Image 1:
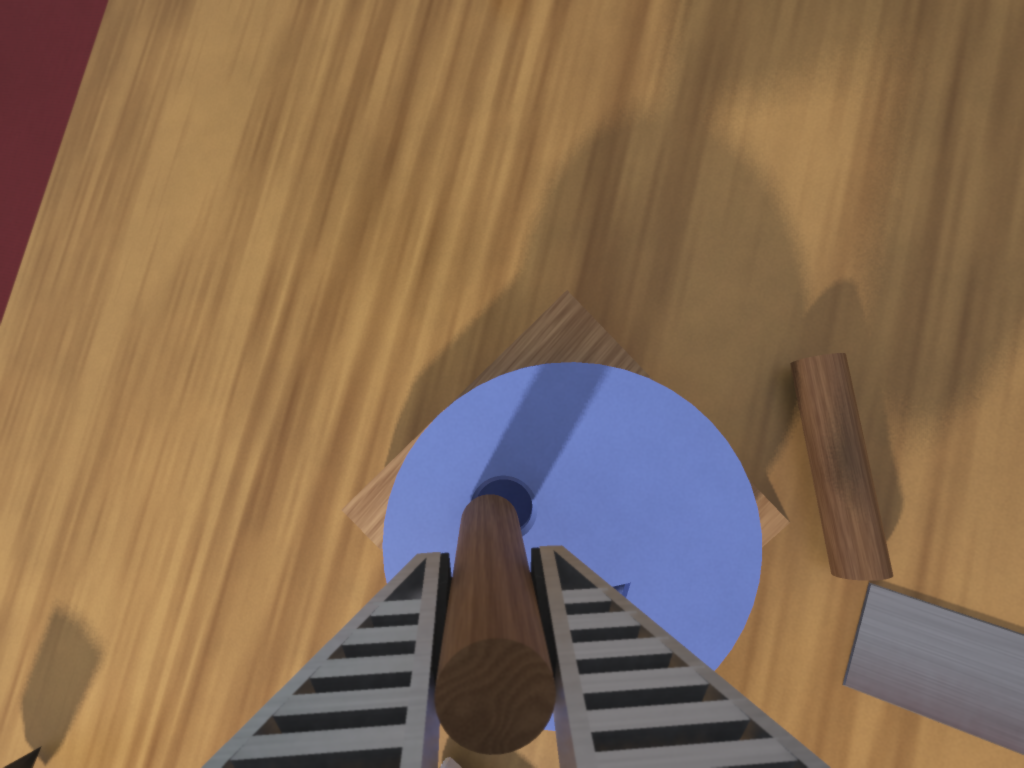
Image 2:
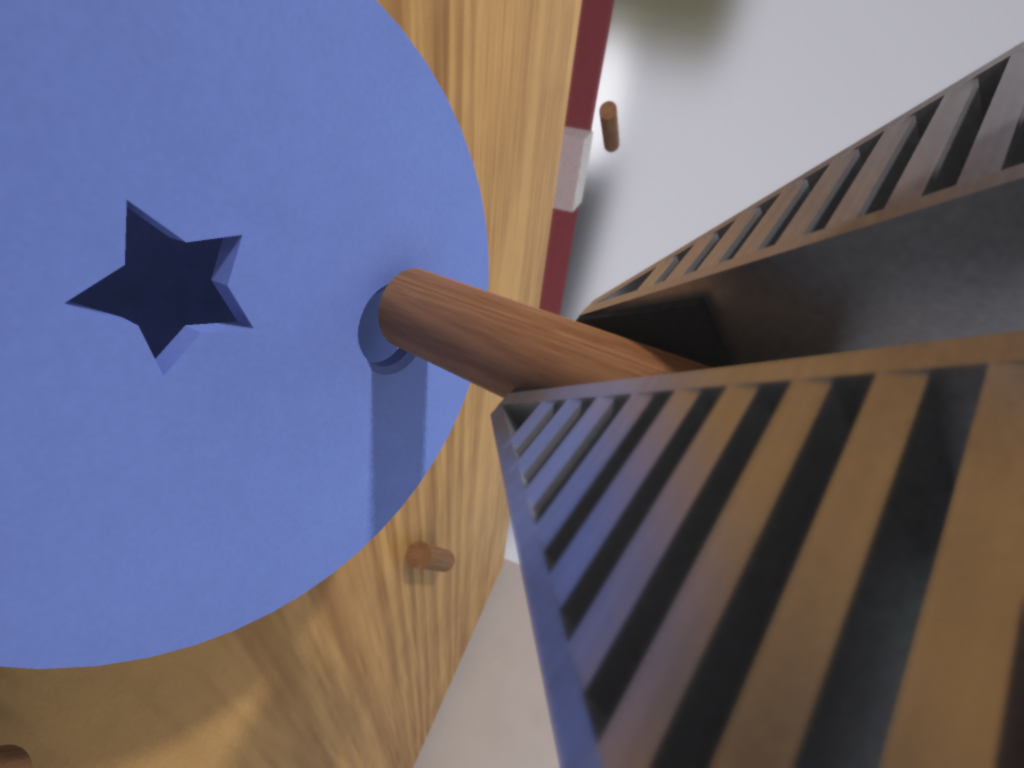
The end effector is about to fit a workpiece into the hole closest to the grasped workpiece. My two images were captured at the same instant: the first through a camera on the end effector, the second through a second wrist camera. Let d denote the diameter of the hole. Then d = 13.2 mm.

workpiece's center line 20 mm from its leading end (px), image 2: (507, 348)
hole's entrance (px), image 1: (503, 508)
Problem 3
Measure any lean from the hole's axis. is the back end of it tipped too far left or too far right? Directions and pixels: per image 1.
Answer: right
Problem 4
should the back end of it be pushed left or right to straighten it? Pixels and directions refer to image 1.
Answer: left
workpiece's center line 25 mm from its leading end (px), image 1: (491, 570)
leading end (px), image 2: (411, 308)
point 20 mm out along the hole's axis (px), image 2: (494, 363)
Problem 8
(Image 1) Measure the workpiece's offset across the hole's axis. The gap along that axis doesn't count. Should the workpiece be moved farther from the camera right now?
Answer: No
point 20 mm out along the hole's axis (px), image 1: (498, 541)
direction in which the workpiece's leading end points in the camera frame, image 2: [-0.77, -0.37, 0.52]
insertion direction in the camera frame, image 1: [0.04, -0.06, 1.00]
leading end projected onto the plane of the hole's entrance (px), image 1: (490, 519)
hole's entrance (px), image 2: (395, 329)
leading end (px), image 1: (489, 522)
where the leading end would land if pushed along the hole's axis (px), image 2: (402, 306)
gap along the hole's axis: 2 mm
